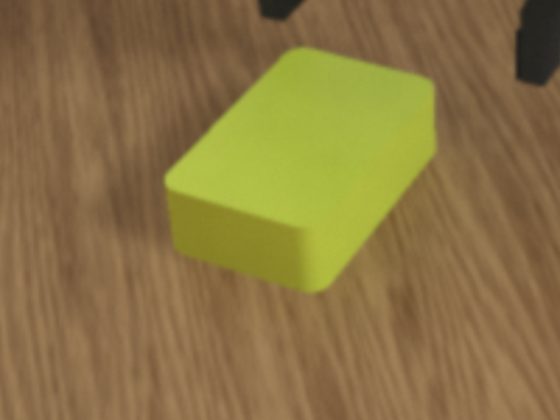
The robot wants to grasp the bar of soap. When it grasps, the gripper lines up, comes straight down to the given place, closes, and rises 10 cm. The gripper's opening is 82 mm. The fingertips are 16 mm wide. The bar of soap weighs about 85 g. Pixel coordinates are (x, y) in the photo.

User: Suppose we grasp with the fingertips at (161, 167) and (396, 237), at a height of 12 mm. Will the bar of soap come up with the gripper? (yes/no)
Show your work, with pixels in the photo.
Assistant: Way in: clear.
The fingers overlap it by 13 mm from their tips.
Width at the pads: 52 mm
Once gripped, the pads press on it head-on.
Weight: about 85 g
Center of mass: (306, 163), 20 mm horizontally from the middle of where it's gripped
The pads can hold that.
Answer: yes
